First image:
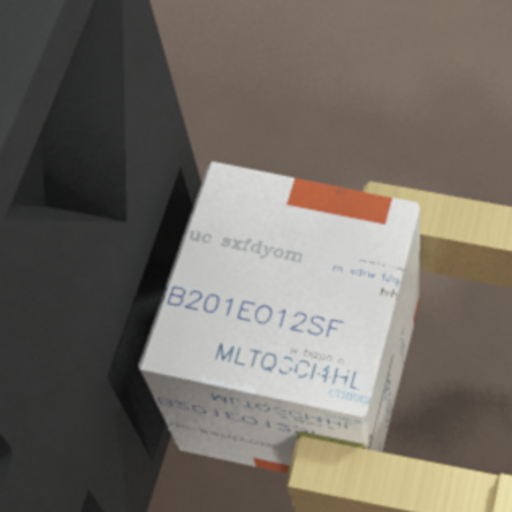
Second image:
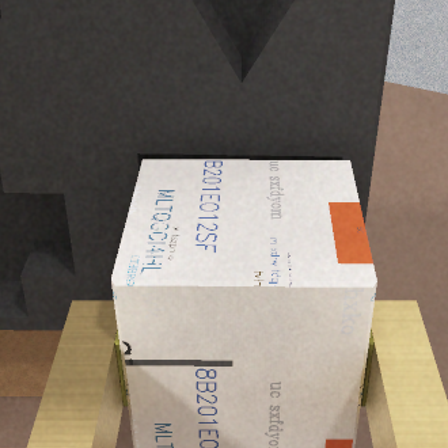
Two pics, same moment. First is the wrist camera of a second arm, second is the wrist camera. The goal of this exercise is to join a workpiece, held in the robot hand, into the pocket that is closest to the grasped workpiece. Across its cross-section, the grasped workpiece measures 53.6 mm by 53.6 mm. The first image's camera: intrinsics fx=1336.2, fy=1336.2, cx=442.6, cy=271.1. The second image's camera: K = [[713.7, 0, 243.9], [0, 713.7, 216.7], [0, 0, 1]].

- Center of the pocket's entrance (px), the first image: [166, 319]
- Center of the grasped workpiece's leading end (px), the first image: [191, 310]
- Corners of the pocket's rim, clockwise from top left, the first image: [180, 165], [213, 273], [152, 462], [106, 377]
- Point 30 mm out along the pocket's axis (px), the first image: [284, 342]
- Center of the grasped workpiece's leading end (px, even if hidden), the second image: [246, 241]
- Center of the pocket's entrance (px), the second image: [238, 239]
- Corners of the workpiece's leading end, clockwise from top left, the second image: [146, 160], [346, 161], [332, 312], [159, 310]
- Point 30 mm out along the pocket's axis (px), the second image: [238, 306]
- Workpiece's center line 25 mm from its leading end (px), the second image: [245, 300]
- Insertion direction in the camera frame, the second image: [0.00, -0.55, 0.83]
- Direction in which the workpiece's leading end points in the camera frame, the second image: [0.01, -0.56, 0.83]
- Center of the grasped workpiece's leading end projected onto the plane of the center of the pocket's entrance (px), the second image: [246, 228]
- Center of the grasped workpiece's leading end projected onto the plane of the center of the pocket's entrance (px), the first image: [165, 305]

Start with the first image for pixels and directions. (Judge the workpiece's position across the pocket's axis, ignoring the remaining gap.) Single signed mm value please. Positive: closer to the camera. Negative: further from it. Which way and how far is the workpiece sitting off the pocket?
3

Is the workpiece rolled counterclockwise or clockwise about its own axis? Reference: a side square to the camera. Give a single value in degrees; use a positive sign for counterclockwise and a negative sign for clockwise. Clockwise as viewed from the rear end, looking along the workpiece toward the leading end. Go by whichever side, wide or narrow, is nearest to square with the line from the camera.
-22

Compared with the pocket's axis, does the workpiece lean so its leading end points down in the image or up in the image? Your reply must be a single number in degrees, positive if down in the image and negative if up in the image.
-1
